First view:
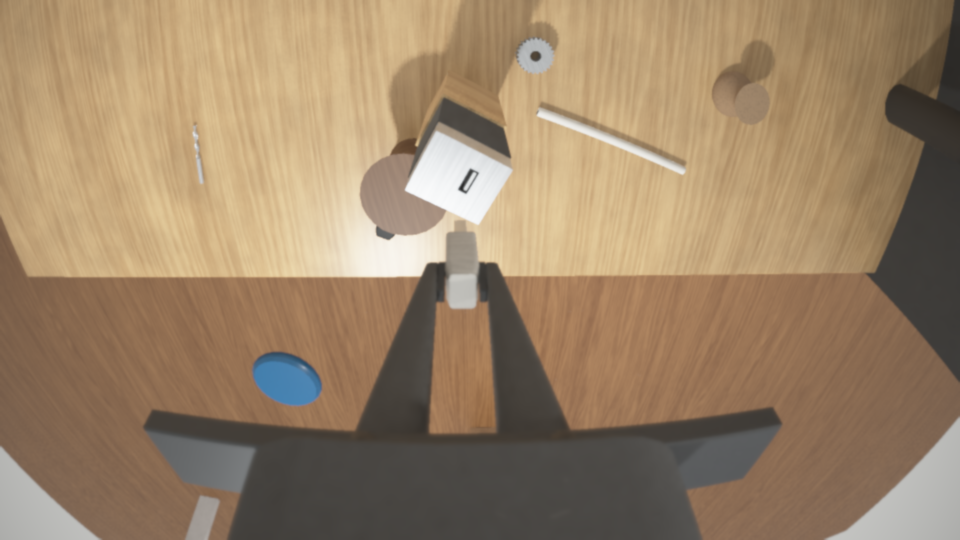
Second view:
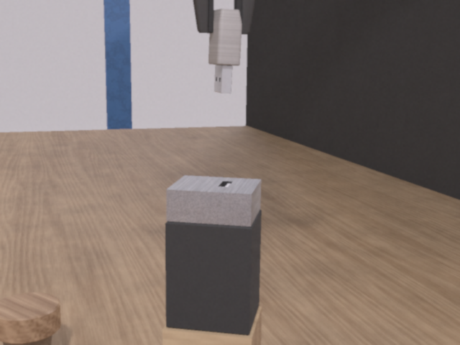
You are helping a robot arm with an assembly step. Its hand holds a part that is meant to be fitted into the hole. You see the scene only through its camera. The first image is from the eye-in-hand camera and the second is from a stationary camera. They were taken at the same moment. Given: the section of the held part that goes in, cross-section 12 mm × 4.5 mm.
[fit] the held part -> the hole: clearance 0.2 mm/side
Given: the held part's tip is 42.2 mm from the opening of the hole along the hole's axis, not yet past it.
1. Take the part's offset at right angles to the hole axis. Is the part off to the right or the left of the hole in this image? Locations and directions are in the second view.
The left

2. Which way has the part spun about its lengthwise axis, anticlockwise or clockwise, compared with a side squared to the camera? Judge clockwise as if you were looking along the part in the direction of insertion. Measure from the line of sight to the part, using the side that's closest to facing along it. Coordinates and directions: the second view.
Anticlockwise

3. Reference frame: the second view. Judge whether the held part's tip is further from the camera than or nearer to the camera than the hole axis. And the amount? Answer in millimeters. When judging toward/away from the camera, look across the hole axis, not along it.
4 mm nearer

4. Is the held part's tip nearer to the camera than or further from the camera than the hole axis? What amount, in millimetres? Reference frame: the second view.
4 mm nearer

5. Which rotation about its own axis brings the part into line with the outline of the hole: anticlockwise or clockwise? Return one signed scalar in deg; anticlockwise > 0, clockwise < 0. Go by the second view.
-28

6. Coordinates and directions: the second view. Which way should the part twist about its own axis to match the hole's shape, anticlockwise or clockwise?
Clockwise
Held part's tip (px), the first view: (460, 234)
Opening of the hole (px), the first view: (468, 181)
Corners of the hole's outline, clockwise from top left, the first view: (470, 167), (479, 172), (466, 194), (456, 190)
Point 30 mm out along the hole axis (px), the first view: (468, 211)
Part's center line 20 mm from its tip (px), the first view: (461, 264)
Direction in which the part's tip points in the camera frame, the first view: [-0.06, -0.57, 0.82]
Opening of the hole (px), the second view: (225, 184)
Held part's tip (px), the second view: (222, 92)
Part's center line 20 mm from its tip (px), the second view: (224, 46)
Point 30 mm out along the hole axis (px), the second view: (226, 119)
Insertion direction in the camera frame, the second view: [-0.01, 0.98, 0.20]
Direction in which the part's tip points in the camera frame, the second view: [-0.05, 0.98, 0.19]
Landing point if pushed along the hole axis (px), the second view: (221, 185)
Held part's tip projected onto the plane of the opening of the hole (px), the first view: (461, 187)
